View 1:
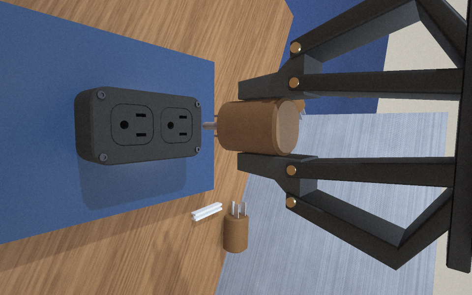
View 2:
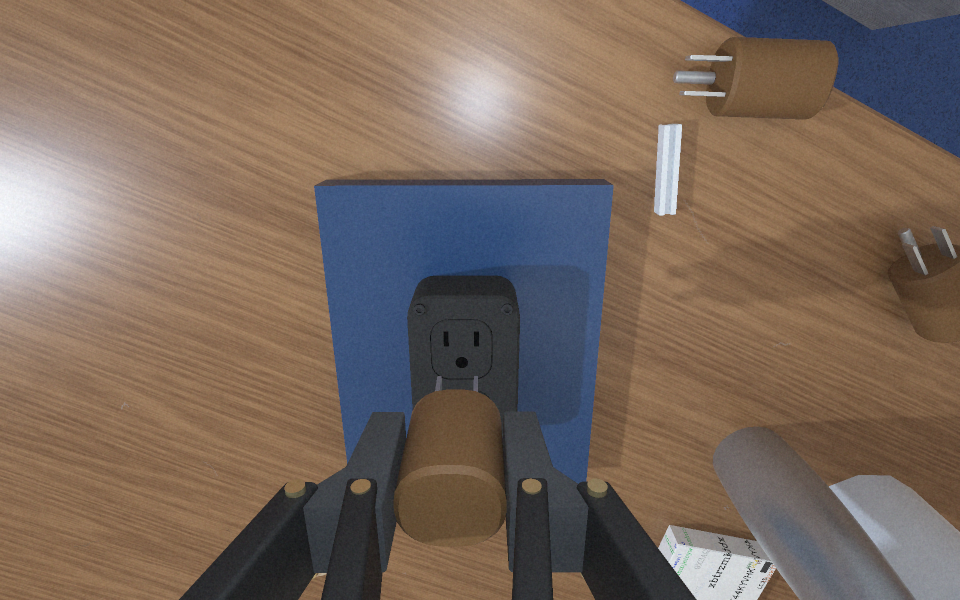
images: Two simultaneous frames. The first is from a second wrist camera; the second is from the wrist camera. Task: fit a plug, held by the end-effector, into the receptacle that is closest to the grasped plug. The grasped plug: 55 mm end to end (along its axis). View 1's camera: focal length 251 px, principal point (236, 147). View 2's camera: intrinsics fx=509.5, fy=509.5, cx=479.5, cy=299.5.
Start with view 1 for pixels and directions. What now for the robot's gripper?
It's lined up and straight, so slide it straight in.
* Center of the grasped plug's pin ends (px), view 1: (211, 125)
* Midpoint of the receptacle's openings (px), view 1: (177, 125)
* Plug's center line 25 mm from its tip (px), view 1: (241, 126)
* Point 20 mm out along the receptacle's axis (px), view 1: (195, 125)
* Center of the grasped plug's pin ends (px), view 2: (458, 395)
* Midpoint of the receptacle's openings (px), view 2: (461, 350)
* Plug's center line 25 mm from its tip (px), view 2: (455, 439)
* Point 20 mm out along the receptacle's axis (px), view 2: (459, 373)
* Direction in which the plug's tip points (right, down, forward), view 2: [0.00, -0.36, 0.93]
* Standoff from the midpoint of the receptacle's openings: 36 mm
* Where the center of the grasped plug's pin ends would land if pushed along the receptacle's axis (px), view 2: (461, 350)
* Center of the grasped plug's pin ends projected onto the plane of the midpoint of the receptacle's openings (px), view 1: (177, 125)
